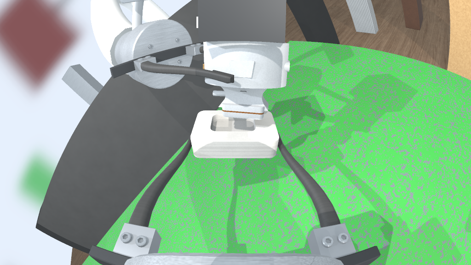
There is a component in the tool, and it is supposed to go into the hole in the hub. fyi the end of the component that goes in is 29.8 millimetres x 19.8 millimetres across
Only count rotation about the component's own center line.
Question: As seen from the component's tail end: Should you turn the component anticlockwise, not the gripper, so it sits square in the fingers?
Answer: no
